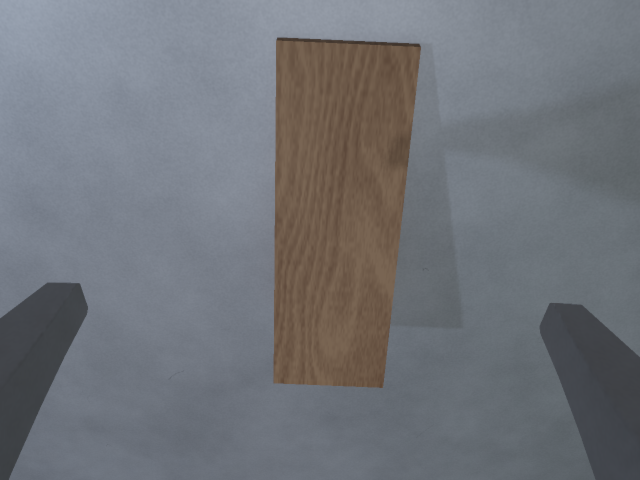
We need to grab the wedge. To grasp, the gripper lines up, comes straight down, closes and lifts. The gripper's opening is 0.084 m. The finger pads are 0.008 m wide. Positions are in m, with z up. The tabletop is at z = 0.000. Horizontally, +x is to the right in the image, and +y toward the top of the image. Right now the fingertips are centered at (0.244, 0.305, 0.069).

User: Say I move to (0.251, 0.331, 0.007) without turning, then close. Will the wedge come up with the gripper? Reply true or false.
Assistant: false

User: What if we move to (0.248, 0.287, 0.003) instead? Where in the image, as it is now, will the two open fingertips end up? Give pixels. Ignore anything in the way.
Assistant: (201, 193) and (470, 204)
